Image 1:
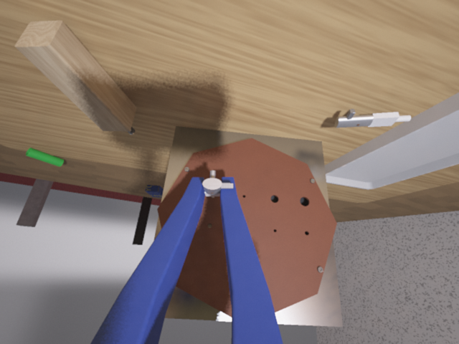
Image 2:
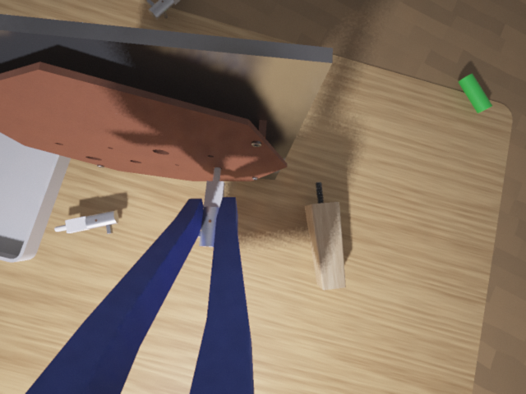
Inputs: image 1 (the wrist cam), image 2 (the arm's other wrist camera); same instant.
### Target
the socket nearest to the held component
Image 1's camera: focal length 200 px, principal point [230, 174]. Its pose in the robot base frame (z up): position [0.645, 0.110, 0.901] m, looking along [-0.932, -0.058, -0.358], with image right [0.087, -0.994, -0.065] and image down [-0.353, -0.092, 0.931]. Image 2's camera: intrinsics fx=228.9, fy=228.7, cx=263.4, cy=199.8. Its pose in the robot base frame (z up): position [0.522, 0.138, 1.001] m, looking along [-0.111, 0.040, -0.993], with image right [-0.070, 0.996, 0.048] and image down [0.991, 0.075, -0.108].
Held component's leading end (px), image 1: [212, 195]
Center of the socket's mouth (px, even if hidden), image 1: [213, 193]
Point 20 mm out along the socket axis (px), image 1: [213, 186]
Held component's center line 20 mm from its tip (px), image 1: [212, 191]
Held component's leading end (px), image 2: [217, 168]
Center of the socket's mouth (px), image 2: [218, 168]
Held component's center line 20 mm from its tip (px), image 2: [214, 199]
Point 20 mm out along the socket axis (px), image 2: [215, 199]
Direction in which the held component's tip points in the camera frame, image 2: [0.06, -0.97, 0.24]
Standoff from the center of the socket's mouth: 0.5 mm
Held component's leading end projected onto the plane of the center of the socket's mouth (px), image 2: [217, 167]
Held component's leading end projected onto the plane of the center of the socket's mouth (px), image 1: [212, 195]

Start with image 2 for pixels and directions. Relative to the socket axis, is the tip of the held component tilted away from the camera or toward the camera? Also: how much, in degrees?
Away, 7.1 deg

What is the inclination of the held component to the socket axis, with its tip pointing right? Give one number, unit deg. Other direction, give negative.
1.3
